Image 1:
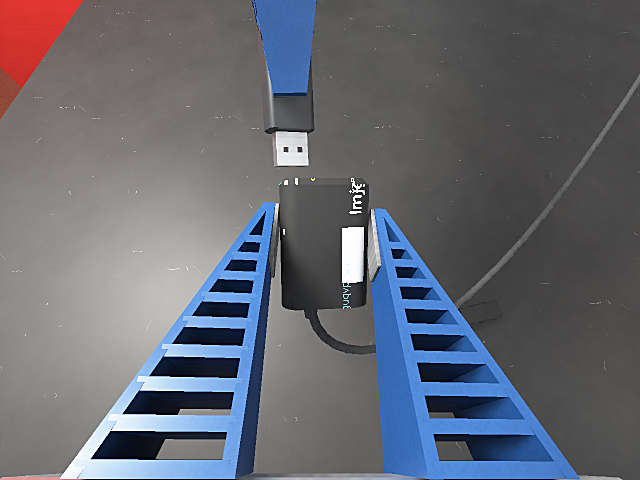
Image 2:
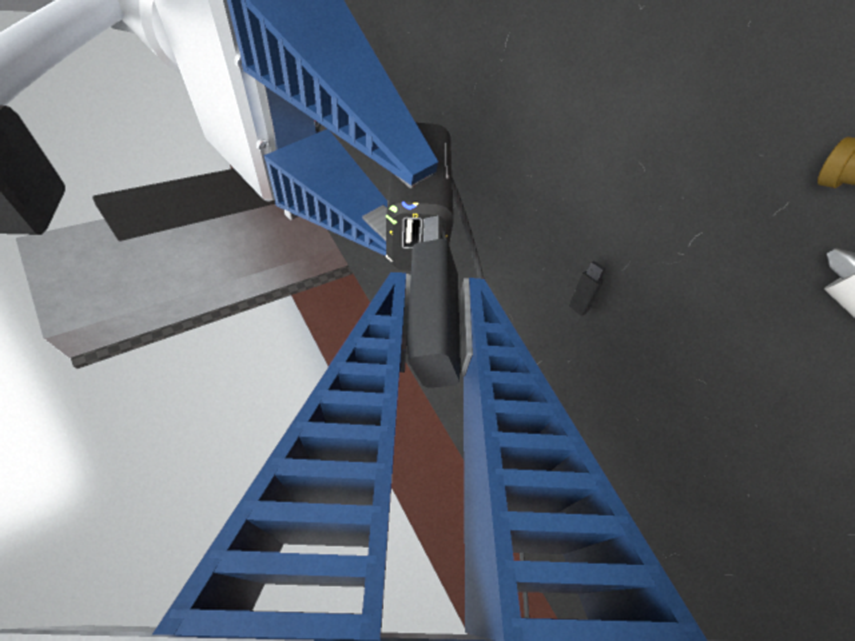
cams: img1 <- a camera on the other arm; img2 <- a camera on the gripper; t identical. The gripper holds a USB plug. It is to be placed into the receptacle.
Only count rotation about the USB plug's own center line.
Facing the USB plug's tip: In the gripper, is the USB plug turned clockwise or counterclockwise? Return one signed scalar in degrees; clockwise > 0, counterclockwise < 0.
+20
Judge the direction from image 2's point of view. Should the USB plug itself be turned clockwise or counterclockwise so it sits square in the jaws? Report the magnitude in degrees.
Clockwise, 20°
